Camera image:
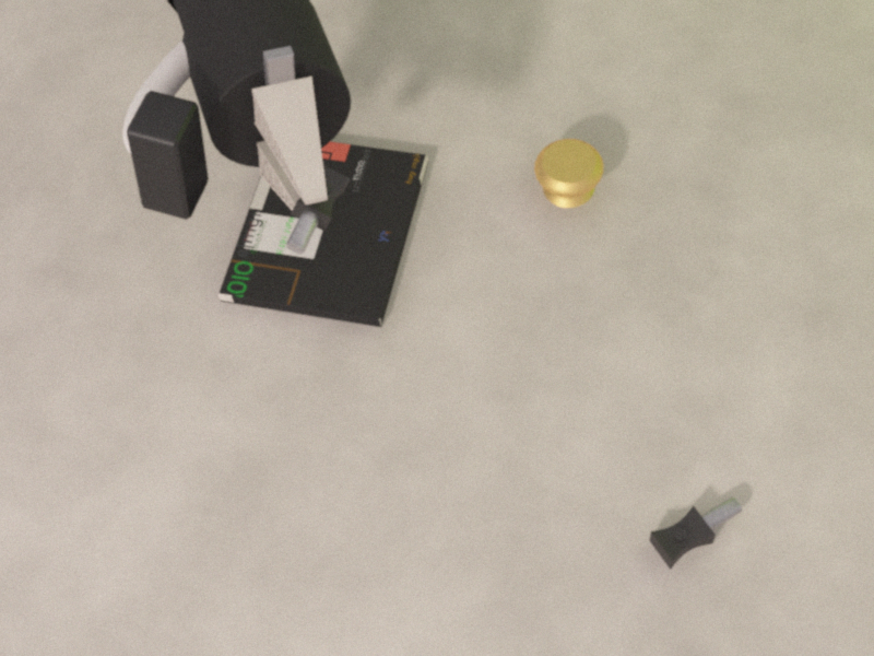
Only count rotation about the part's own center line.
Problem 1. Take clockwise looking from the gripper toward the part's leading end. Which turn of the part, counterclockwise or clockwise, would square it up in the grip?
Clockwise
